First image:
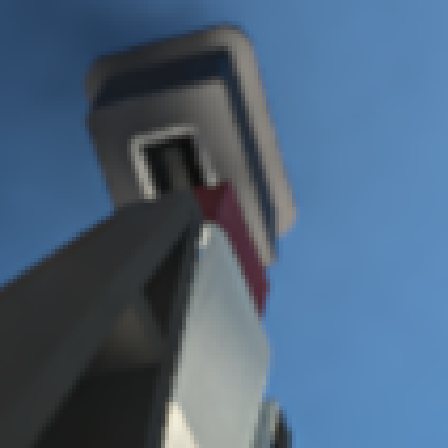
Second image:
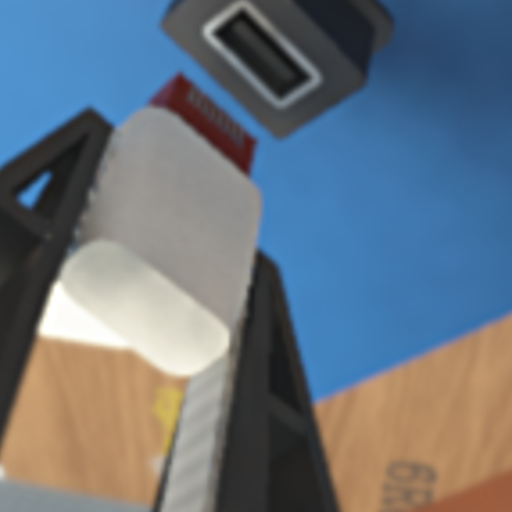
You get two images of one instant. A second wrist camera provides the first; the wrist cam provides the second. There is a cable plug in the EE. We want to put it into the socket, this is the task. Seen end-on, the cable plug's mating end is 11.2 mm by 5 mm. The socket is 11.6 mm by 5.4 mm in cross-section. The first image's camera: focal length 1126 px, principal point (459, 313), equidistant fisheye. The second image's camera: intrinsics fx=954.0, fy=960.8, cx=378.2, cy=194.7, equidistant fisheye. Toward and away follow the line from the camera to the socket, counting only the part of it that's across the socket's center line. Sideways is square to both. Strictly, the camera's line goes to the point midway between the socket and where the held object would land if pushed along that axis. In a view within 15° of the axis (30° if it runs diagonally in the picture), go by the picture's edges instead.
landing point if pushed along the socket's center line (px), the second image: (224, 66)
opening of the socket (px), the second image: (262, 55)

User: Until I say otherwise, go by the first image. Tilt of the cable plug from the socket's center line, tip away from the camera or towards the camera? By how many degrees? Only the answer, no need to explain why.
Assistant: towards, 6°

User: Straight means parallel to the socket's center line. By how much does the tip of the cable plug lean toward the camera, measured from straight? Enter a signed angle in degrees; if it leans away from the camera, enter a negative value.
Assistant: 6°
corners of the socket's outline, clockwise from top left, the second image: (208, 32), (243, 5), (314, 78), (279, 101)

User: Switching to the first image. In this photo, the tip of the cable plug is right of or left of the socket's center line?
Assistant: right

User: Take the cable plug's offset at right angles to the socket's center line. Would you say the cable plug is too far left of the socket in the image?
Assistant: No
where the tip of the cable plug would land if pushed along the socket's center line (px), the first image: (230, 195)
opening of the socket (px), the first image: (182, 192)

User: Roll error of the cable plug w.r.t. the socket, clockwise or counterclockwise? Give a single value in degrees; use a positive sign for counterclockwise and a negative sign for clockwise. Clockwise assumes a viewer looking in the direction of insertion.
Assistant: 3
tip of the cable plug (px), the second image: (203, 119)
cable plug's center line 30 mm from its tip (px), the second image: (145, 306)
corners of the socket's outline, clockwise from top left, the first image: (138, 144), (192, 130), (224, 238), (172, 251)
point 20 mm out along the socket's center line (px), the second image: (222, 170)
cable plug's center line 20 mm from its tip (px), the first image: (179, 370)
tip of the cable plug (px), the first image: (226, 238)

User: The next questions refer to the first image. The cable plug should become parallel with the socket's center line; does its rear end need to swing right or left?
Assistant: right

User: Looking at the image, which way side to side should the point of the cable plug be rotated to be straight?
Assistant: Left

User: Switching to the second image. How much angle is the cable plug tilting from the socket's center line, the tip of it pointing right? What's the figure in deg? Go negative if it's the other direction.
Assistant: -2

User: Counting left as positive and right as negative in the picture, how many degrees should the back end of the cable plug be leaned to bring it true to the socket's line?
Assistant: 2°
